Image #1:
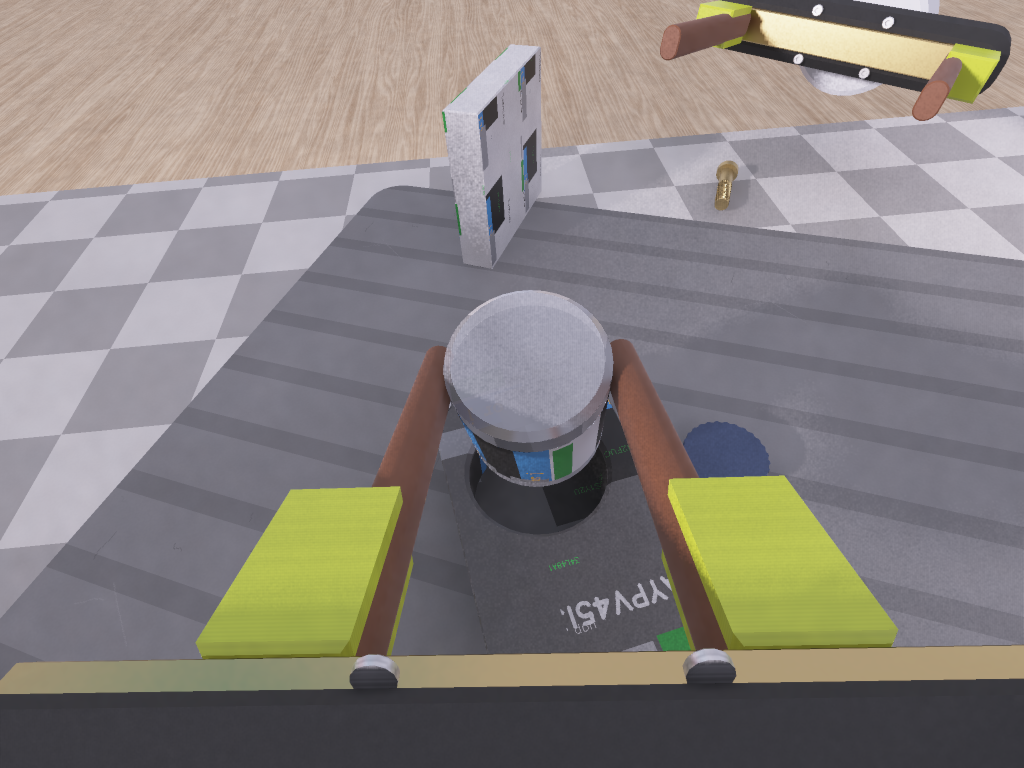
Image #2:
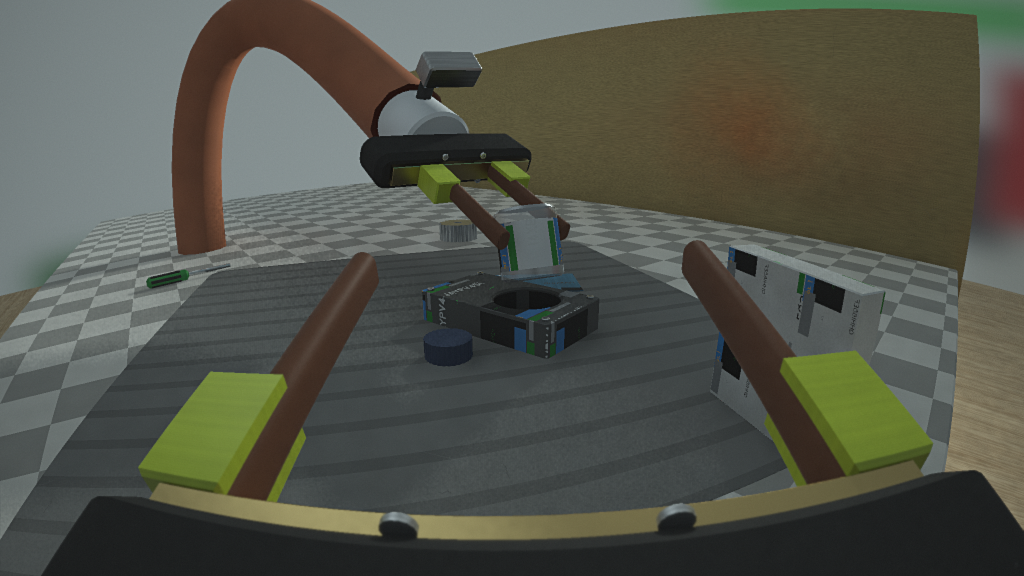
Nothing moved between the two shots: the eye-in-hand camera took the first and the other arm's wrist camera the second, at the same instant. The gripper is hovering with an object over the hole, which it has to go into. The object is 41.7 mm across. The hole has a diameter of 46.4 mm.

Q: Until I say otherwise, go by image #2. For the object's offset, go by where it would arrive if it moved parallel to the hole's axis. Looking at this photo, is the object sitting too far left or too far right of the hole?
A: It's sitting too far right.
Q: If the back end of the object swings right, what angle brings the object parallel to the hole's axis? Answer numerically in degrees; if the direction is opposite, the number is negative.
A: 8
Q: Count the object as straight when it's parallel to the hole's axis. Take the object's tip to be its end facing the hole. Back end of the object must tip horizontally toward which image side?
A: Right
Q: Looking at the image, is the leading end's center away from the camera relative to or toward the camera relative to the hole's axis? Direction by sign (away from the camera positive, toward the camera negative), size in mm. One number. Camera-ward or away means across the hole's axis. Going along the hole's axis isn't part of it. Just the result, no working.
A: -5.5
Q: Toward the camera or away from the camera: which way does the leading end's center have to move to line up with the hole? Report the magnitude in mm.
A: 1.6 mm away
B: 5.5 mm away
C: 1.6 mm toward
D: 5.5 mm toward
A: B
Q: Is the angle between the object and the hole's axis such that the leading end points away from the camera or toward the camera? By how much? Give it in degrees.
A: toward, 15°
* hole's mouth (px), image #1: (537, 467)
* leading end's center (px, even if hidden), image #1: (536, 424)
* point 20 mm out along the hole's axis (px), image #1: (536, 432)
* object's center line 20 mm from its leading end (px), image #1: (533, 400)
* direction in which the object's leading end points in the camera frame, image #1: [0.09, 0.41, 0.91]
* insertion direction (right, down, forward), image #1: [0.05, 0.65, 0.76]
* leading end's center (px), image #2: (533, 278)
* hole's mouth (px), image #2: (527, 297)
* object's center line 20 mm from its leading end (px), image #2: (529, 248)
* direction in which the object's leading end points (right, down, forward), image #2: [0.13, 0.99, 0.03]
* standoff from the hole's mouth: 14.8 mm
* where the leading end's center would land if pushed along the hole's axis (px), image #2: (533, 300)
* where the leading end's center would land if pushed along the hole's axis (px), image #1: (537, 449)
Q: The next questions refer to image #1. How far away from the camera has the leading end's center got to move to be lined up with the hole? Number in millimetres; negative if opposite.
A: -6.9
